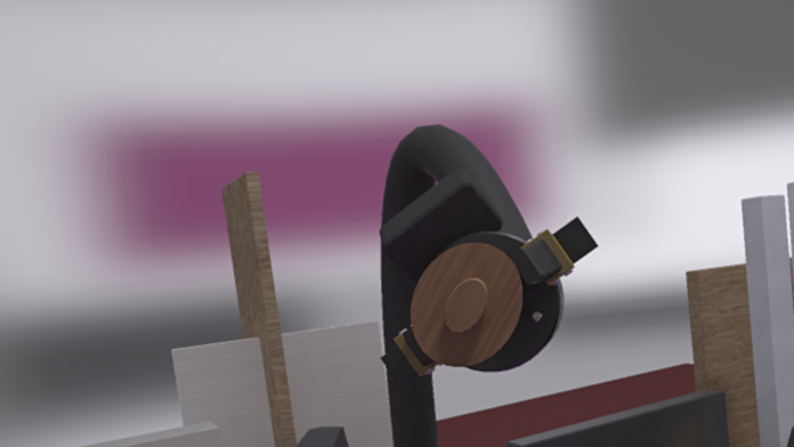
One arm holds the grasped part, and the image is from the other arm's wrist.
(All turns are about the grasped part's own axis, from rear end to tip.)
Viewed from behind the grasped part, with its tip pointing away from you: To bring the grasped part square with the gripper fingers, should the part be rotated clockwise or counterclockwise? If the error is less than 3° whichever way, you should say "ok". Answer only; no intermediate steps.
counterclockwise
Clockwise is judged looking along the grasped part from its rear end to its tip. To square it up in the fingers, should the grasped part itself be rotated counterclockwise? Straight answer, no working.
yes
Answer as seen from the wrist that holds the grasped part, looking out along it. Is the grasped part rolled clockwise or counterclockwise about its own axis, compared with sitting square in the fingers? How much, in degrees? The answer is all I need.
27° clockwise
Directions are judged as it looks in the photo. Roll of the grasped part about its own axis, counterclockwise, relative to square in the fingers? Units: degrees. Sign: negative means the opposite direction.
27
